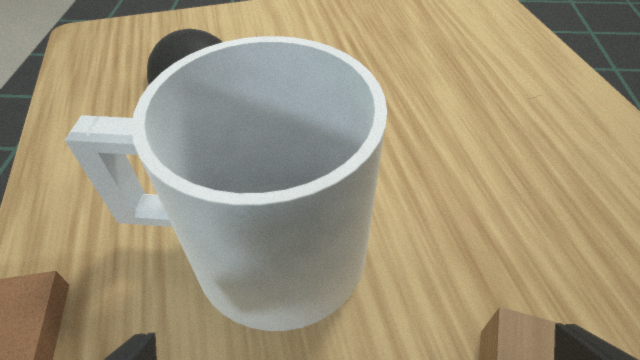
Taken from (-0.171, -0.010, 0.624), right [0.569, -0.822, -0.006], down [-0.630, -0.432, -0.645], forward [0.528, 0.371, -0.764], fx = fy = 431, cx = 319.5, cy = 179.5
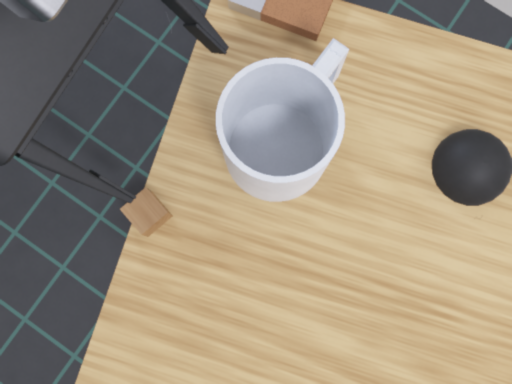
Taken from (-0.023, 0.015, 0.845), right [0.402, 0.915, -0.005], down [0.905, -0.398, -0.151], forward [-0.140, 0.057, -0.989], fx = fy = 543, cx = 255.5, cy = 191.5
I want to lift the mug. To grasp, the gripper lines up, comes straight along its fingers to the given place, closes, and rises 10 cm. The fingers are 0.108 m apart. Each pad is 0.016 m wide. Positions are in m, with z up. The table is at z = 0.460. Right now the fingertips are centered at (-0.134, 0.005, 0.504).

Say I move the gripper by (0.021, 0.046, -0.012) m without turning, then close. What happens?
It's held firmly, and lifts cleanly.
